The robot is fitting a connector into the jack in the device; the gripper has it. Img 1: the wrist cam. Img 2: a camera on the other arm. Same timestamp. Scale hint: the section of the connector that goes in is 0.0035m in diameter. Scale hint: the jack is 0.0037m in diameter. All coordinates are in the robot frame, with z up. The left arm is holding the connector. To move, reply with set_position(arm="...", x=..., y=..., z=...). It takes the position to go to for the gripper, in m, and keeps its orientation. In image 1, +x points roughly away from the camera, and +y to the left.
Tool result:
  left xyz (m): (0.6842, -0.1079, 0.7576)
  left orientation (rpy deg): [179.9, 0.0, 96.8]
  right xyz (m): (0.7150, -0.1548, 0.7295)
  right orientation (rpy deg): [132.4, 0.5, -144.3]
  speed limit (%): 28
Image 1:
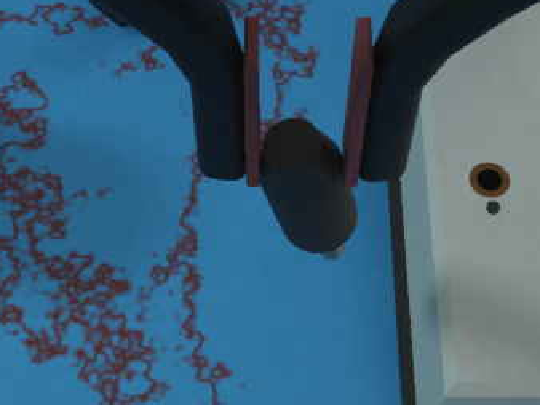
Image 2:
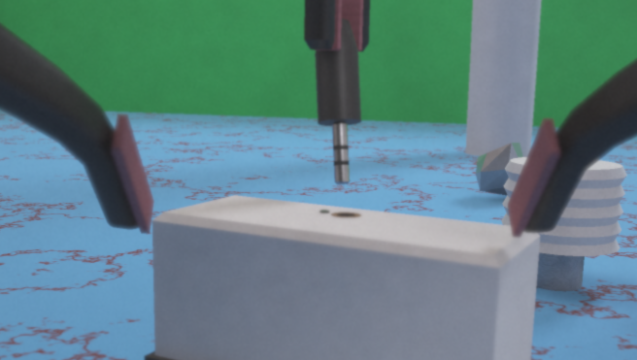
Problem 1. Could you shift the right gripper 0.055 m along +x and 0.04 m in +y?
set_position(arm="right", x=0.7700, y=-0.1148, z=0.7295)
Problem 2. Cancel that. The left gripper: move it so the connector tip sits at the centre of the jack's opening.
set_position(arm="left", x=0.6995, y=-0.1296, z=0.7555)
